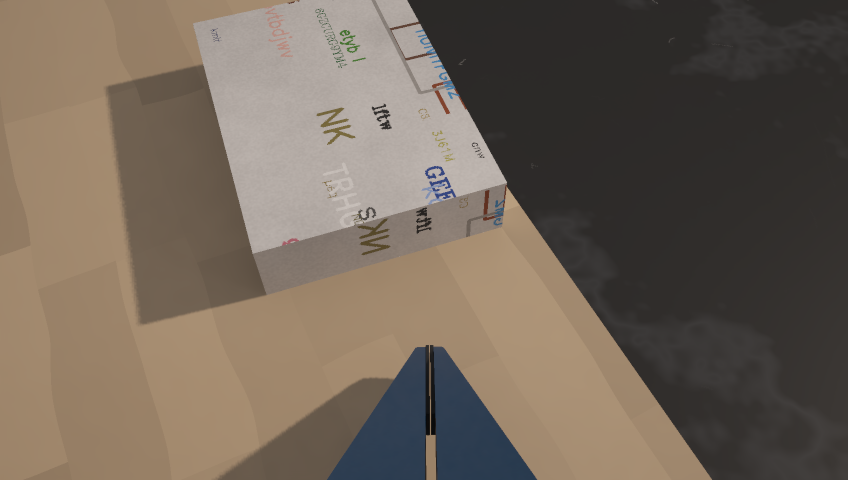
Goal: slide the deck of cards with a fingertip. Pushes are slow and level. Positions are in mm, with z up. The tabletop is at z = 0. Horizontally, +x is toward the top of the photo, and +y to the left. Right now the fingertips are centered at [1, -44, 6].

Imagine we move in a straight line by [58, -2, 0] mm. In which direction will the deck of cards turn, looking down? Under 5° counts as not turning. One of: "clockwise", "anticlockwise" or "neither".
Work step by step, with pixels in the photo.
The push goes from [429, 354] to [434, 164].
In the photo, it goes mostly up.
The center of mass is at [338, 119]. Projected to the push's height, it's at [339, 125].
The push's line passes right of the center of mass.
Pushing up, right of the center of mass, turns it counterclockwise.
Answer: anticlockwise
